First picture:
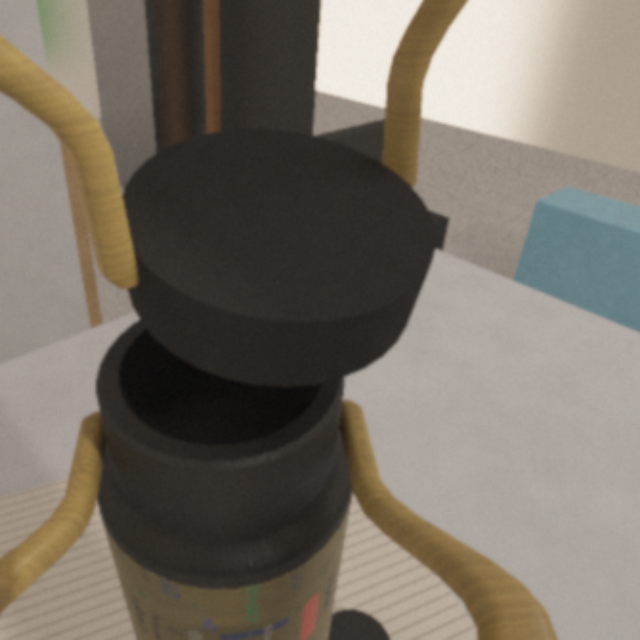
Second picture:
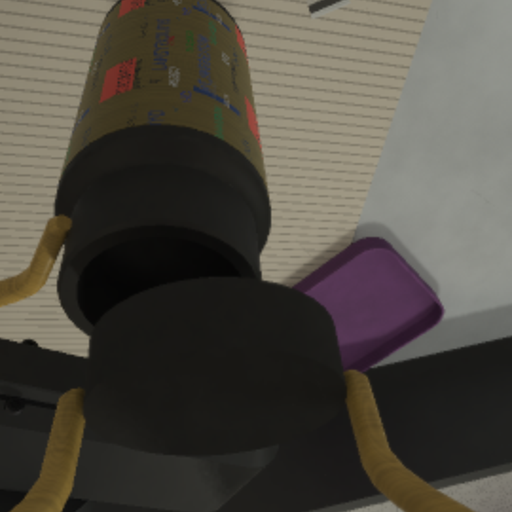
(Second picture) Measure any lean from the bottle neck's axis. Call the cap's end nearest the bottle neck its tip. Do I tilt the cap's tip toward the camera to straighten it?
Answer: No.
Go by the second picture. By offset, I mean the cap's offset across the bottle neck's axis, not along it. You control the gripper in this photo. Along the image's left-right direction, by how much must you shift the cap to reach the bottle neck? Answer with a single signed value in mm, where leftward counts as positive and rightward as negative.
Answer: +10.7 mm
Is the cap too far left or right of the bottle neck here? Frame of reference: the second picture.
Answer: right
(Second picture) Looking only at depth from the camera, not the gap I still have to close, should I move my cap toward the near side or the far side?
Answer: Toward the far side.
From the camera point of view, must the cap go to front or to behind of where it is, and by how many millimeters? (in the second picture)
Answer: To behind, 1.8 mm
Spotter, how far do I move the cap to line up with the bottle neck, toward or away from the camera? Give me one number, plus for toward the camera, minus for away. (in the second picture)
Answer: -1.8 mm
